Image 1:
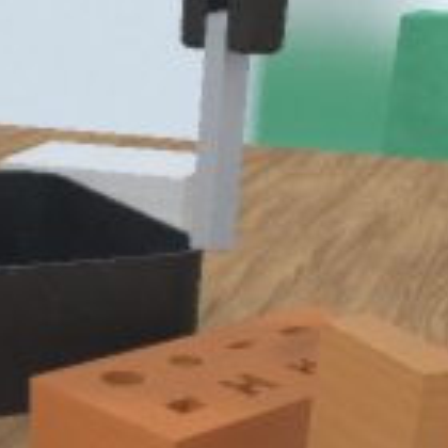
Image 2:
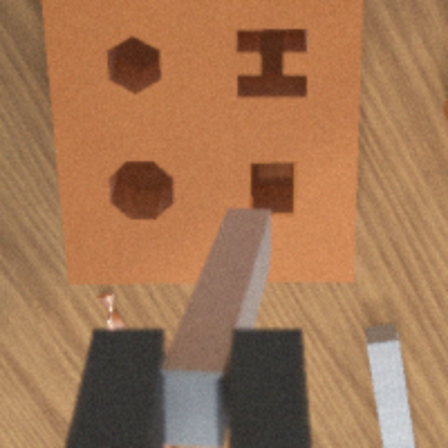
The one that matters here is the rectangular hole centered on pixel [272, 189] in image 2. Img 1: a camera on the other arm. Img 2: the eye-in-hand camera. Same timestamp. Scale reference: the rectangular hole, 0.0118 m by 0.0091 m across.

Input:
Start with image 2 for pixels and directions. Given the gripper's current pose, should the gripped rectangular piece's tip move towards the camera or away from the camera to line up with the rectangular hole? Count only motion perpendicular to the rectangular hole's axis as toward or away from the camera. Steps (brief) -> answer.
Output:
Image 2: leading end at [249, 235], rectangular hole at [272, 189]
Image 1: leading end at [211, 250], rectangular hole at [186, 404]
Let g be the gap along the axis, d the offset away from image 2's camera, and s the offset to the right in image 2
s ≈ -4.6 mm
In image 2 it looks 8.0 mm out along the axis: 0.42 g + 0.91 d + 0.02 s = 8.0
In image 1 it looks 44.9 mm out along the axis: 0.93 g - 0.27 d - 0.24 s = 44.9
Solving: g = 43.8 mm, d = -11.3 mm
Answer: away

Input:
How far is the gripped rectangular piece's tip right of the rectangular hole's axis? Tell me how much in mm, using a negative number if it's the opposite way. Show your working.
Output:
Leading end at [249, 235], rectangular hole at [272, 189]
Gap along the axis ≈ 43.7 mm
Pushed straight in, it lands at [249, 141]
Its miss has a component of 21.8 px left
Scale that way ≈ 4.7 px/mm
Offset = 21.8 / 4.7 = 4.6 mm
Answer: -4.6

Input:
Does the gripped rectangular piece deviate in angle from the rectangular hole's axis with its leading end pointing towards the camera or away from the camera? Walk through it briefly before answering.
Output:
Leading end at [249, 235]
50 mm back along its center line: [207, 362]
If it were straight, that would be at [249, 403]
The difference has a component of 39.3 px towards the camera
At about 6.2 px/mm, that's 39.3 / 6.2 = 6.3 mm
Its tail end leans asin(6.3 / 50) = 7° that way, so its leading end points away from the camera
Answer: away
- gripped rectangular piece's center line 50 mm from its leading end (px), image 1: [226, 67]
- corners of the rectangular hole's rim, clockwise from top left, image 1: [161, 404], [189, 395], [211, 404], [183, 413]
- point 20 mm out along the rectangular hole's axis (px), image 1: [190, 339]
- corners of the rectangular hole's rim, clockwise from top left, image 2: [251, 164], [293, 163], [293, 213], [251, 214]
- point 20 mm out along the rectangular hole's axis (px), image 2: [274, 231]
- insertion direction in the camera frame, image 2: [0.00, -0.44, 0.90]
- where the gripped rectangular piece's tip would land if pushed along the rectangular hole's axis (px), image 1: [200, 391]

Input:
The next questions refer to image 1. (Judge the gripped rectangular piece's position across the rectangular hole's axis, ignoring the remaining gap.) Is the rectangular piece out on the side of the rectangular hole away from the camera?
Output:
Yes

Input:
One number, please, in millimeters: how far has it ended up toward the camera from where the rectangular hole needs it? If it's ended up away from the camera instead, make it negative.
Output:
-11.5 mm
